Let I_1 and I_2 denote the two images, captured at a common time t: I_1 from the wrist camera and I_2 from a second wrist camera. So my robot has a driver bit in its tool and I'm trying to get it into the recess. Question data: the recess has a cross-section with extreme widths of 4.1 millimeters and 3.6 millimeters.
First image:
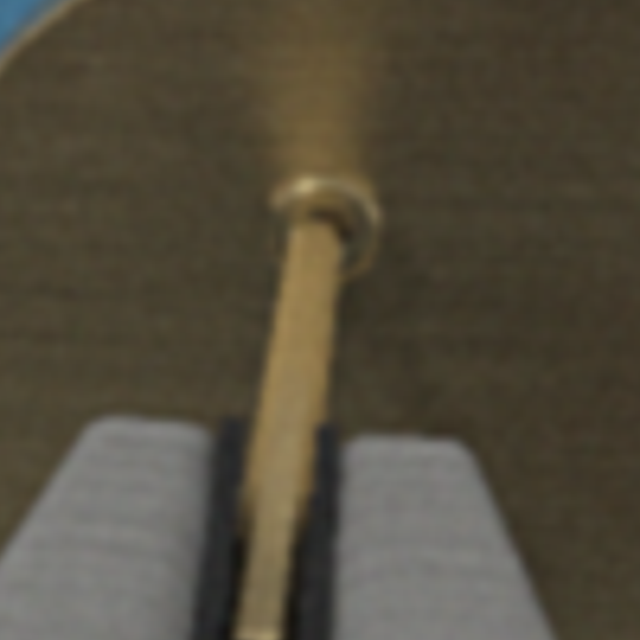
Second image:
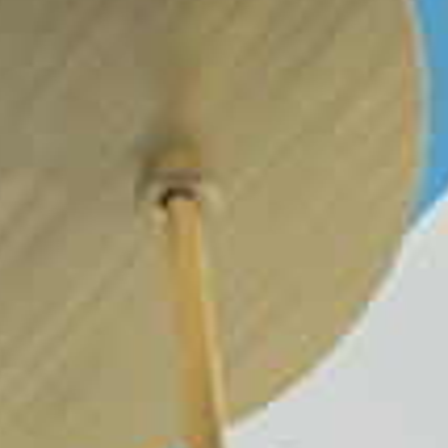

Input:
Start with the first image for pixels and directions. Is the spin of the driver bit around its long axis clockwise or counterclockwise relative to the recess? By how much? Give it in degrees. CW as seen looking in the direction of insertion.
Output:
Unclear from this view: somewhere between 8° clockwise and 21° counterclockwise. I'd look again from closer, or from another side.
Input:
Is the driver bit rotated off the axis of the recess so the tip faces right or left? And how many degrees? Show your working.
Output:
Tip at [314, 242]
50 mm back along its center line: [280, 488]
If it were straight, that would be at [296, 527]
The difference has a component of 18.0 px left
At about 18.2 px/mm, that's 18.0 / 18.2 = 1.0 mm
Its tail end leans asin(1.0 / 50) = 1° that way, so its tip points right
So: 1° right
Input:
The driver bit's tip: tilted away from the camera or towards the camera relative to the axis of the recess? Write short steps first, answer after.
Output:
If it were straight, the driver bit would be seen about 19° from end-on
It's seen about 16° from end-on
Its tail end leans 19 - 16 = 3° towards the camera, so its tip points away from the camera
So: Away
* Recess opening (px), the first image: [323, 232]
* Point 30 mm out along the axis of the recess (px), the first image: [316, 381]
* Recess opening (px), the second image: [177, 209]
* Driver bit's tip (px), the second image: [180, 211]
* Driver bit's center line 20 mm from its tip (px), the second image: [192, 319]
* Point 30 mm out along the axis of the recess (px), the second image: [180, 373]
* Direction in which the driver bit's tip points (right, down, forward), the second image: [-0.08, -0.64, 0.76]
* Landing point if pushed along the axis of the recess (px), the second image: [179, 203]
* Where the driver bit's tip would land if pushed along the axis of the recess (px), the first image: [315, 235]
